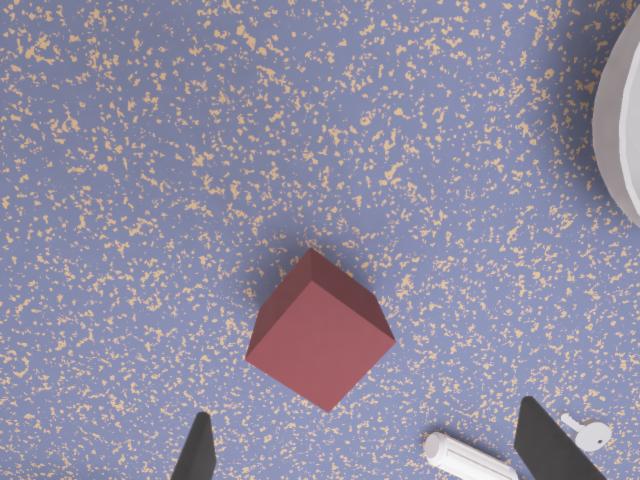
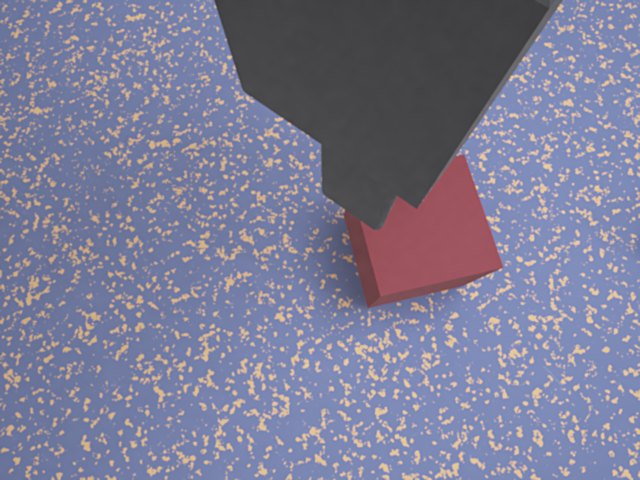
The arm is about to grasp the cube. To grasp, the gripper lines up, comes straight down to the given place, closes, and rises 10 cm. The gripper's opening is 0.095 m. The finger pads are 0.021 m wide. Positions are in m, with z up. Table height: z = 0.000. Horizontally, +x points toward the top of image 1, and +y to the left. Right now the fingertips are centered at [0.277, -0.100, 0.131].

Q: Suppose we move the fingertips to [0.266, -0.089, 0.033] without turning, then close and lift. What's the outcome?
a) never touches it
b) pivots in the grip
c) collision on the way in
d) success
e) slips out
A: d

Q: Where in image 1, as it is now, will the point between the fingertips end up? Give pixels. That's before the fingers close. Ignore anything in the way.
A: [320, 311]

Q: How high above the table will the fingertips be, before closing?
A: 0.033 m

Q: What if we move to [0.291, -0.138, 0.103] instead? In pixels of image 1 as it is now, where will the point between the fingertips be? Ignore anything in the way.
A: [454, 337]

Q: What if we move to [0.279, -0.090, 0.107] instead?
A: [331, 373]

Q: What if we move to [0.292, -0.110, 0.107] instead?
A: [384, 340]
